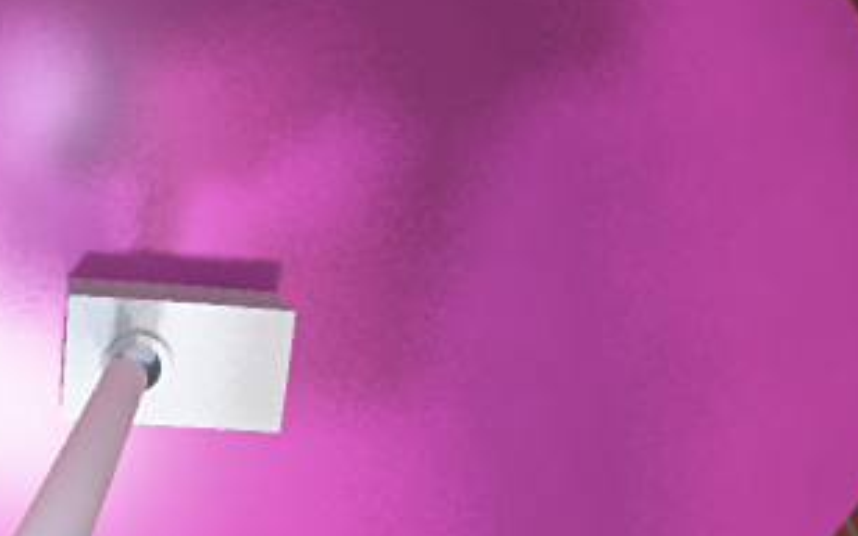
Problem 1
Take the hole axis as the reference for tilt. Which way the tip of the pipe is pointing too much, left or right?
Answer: It points too much to the right.
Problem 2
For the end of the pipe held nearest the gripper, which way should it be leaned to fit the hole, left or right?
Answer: right
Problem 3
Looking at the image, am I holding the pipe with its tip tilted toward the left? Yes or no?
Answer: No
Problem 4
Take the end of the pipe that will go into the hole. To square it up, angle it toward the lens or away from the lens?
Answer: Toward the lens
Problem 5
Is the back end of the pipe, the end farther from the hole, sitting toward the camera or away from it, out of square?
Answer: Toward the camera
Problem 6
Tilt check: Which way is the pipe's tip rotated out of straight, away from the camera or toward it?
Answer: The tip is rotated 5° away from the camera.
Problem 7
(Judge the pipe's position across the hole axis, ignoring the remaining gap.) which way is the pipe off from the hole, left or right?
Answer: left
